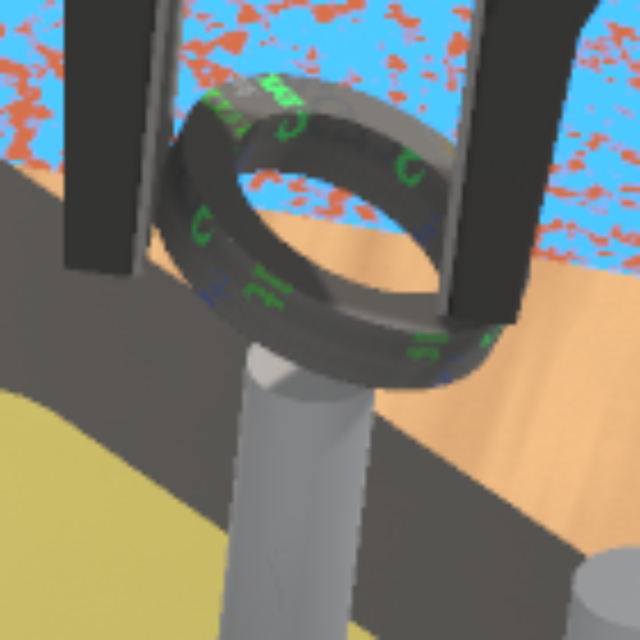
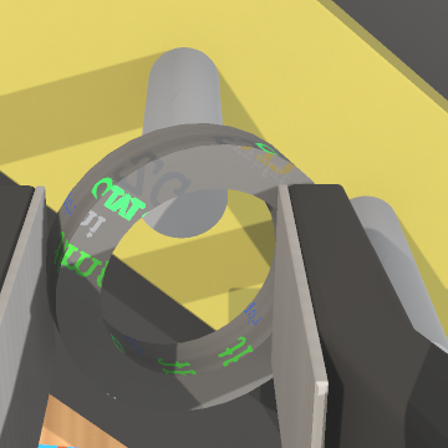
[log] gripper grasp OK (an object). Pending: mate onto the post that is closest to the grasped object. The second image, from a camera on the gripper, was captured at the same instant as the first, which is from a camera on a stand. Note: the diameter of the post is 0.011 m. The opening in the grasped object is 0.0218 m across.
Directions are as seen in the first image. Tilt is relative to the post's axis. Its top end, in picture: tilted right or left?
right
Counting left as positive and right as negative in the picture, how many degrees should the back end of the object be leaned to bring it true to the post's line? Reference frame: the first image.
19°
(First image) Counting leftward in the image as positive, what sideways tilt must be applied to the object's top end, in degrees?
19°
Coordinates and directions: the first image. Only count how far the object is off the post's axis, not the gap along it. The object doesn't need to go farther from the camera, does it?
Yes, it does.
